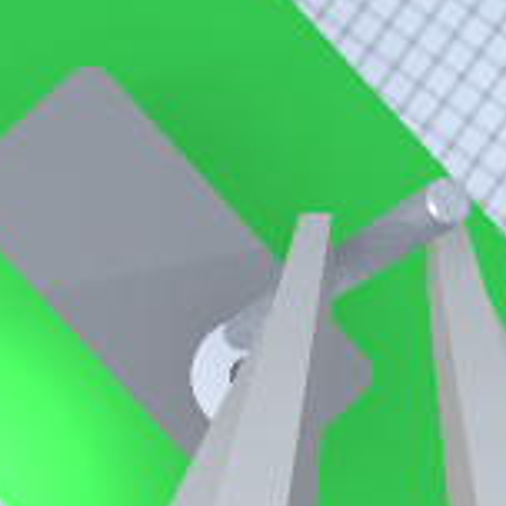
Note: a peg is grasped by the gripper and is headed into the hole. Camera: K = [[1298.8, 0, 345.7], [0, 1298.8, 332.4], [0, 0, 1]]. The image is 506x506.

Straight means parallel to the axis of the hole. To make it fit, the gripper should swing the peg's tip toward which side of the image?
Right

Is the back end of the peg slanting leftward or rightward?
It slants rightward.

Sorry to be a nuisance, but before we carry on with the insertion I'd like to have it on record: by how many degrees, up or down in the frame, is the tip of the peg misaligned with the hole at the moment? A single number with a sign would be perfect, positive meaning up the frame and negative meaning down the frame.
-13°

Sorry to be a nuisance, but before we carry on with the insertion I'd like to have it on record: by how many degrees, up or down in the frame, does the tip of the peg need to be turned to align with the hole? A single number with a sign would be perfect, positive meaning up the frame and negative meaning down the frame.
+13°

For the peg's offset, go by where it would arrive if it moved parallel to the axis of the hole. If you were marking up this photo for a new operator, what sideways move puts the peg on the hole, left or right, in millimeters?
Right, 1.3 mm

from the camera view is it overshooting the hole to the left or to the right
to the left

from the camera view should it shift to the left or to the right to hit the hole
to the right

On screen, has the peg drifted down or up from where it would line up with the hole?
Up

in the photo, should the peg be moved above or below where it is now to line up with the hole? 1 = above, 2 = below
2
